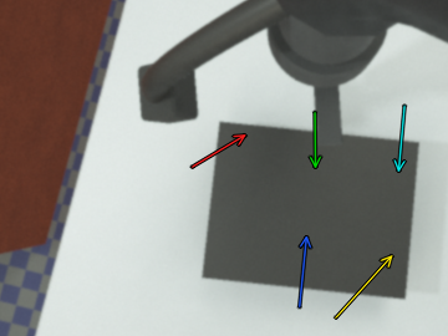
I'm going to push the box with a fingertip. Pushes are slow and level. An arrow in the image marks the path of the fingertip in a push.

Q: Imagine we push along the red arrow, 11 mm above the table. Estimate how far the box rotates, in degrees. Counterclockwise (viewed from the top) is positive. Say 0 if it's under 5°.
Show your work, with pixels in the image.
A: The push goes from [192, 166] to [244, 135].
In the image, it goes mostly right.
The center of mass is at [309, 208].
The push's line passes above the center of mass.
Pushing right, above the center of mass, turns it clockwise.
Answer: -18
